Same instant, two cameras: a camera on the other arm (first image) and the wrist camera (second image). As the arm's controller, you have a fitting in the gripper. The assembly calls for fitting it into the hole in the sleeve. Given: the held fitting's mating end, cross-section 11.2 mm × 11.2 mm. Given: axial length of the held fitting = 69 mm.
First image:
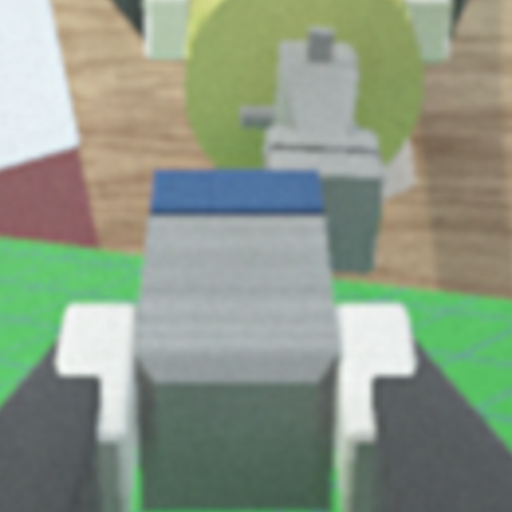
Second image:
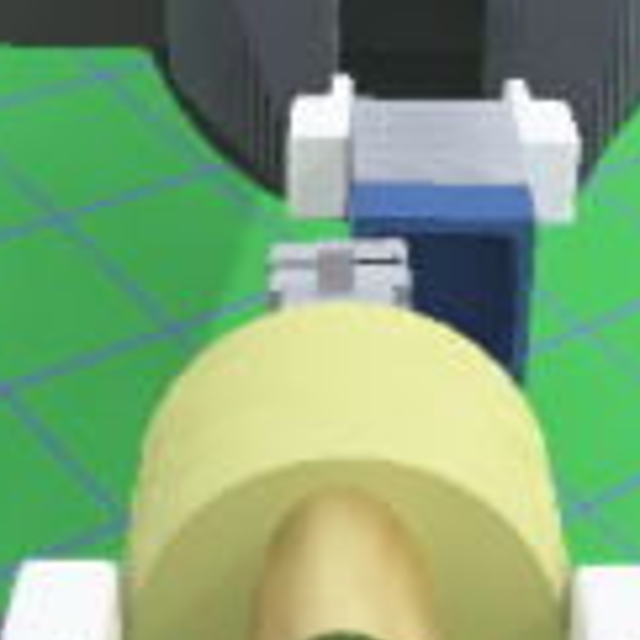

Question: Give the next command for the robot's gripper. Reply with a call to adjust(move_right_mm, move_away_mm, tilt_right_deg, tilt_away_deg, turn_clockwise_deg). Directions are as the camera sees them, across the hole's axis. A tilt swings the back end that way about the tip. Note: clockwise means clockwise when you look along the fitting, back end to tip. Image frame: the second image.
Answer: adjust(8.3, 1.4, -1, 0, 3)
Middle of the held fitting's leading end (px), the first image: (323, 224)
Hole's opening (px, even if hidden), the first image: (236, 241)
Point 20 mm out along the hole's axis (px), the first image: (236, 154)
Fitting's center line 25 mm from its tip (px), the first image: (308, 121)
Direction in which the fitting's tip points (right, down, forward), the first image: [0.01, 0.54, -0.84]
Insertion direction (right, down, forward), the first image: [0.00, 0.54, -0.84]
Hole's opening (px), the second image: (440, 305)
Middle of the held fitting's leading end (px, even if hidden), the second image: (340, 302)
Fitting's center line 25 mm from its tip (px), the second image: (342, 439)
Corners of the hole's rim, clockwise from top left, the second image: (366, 231), (521, 234), (511, 375), (362, 372)
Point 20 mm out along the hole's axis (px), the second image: (450, 409)
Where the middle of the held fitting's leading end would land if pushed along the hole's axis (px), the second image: (340, 293)
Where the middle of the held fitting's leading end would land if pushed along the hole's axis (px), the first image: (324, 234)
